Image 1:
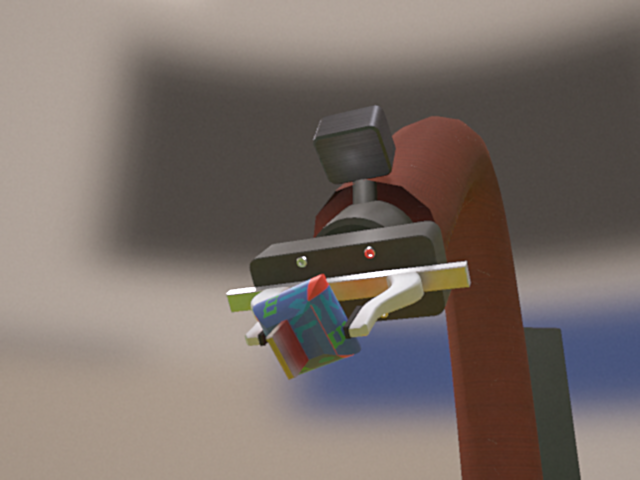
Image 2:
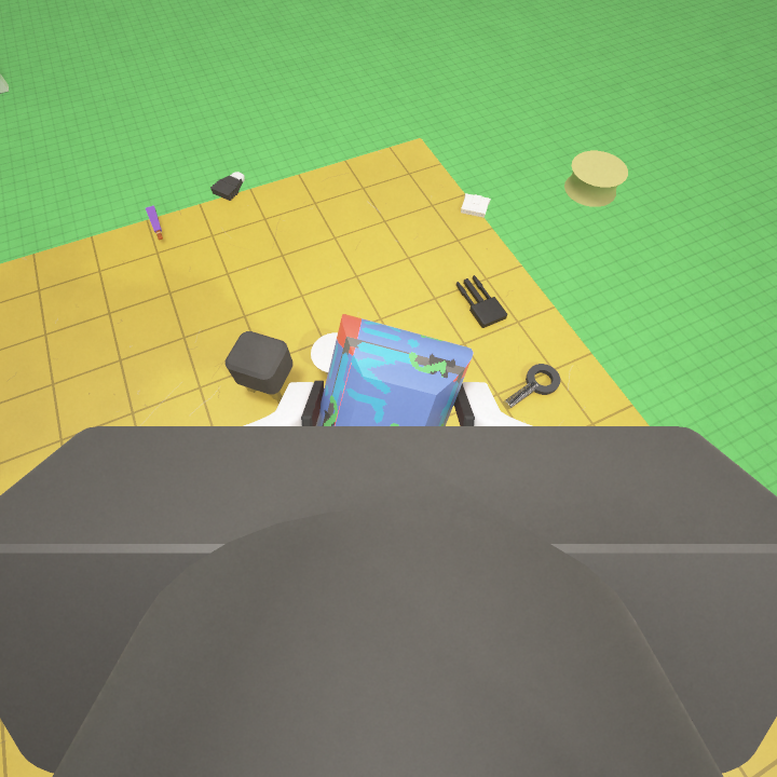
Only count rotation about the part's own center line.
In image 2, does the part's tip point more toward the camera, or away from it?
Away

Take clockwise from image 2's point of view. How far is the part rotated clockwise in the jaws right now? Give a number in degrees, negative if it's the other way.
16

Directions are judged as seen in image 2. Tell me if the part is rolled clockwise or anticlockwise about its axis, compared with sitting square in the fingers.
Clockwise

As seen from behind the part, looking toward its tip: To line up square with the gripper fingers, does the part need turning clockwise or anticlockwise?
Anticlockwise

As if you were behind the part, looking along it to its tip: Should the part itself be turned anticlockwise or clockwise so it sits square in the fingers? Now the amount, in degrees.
Anticlockwise, 16 degrees
